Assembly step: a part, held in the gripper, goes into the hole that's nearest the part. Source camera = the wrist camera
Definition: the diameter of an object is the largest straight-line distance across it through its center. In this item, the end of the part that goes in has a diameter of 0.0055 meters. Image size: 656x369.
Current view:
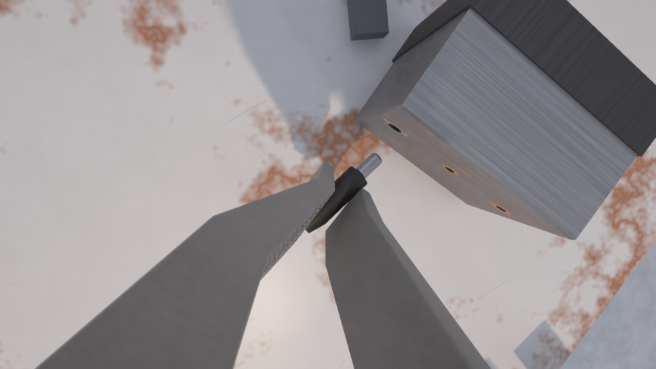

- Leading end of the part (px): [378, 156]
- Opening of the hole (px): [394, 128]
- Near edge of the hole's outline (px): [395, 126]
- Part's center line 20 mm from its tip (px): [342, 190]
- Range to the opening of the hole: 14.1 cm
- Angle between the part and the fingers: 71.1°
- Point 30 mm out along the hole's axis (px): [350, 191]
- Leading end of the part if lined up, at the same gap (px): [376, 154]
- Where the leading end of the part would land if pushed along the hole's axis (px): [396, 131]

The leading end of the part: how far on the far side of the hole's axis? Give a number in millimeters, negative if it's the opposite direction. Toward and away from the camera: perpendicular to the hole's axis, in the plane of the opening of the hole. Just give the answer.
3.5

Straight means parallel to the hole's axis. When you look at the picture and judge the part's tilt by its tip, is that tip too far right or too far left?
The tip is too far right.

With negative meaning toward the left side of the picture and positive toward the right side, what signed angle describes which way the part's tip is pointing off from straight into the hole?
+11.2°

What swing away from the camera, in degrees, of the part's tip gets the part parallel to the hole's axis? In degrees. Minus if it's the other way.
-9.8

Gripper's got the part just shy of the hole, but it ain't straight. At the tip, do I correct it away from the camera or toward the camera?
Toward

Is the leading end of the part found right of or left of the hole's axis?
Right
